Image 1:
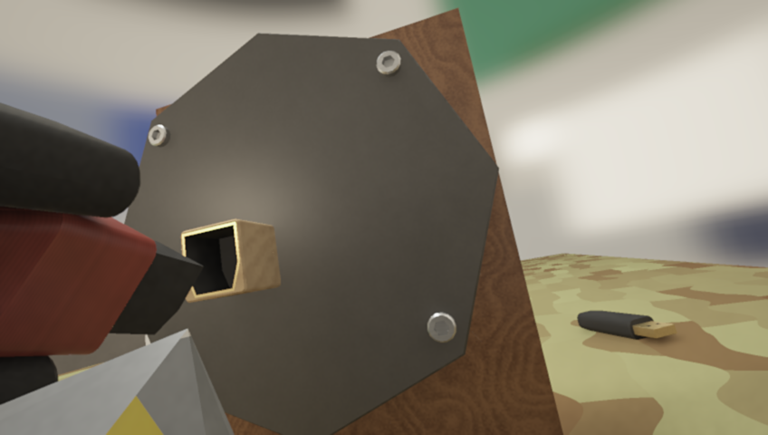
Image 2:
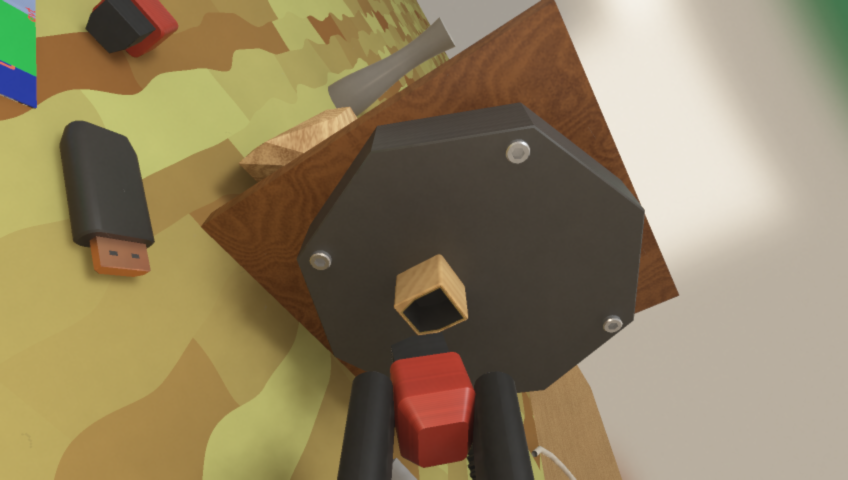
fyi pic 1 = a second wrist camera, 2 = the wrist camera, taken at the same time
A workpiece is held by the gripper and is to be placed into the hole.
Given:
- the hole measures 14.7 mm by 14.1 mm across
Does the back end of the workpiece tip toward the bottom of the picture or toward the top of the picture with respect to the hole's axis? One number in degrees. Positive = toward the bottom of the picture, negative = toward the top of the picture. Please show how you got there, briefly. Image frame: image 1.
Tip at (161, 287)
20 mm back along its center line: (35, 265)
If it were straight, that would be at (30, 300)
The difference has a component of 35.2 px toward the top of the picture
At about 7.5 px/mm, that's 35.2 / 7.5 = 4.7 mm
Its back end leans asin(4.7 / 20) = 14° that way, so its tip points toward the bottom of the picture
Answer: -14
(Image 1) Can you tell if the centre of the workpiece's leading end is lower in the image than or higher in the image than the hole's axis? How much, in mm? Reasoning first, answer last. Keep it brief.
Tip at (161, 287), hole at (211, 260)
Gap along the axis ≈ 14.1 mm
Pushed straight in, it lands at (214, 282)
Its miss has a component of 22.2 px toward the bottom of the picture
Scale that way ≈ 4.31 px/mm
Offset = 22.2 / 4.31 = 5.2 mm
Answer: Lower, 5.2 mm
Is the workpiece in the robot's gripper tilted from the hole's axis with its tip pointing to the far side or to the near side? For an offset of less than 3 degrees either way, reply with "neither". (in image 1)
neither
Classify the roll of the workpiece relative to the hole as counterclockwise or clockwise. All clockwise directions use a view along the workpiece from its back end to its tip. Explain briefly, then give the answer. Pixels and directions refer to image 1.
Across its tip, its midline runs from (139, 323) to (181, 254)
Matched to the hole, that would run from (155, 326) to (166, 252)
So it's rolled about 32° clockwise
Answer: Clockwise
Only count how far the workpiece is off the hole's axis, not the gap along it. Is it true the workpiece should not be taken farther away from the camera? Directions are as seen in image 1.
No
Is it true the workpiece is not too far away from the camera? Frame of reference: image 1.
Yes
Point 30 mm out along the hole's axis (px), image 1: (63, 262)
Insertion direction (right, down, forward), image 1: [0.23, 0.12, 0.97]
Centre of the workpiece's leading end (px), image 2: (416, 354)
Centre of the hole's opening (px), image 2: (431, 313)
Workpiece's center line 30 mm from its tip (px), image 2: (441, 440)
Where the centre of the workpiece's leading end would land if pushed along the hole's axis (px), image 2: (417, 320)
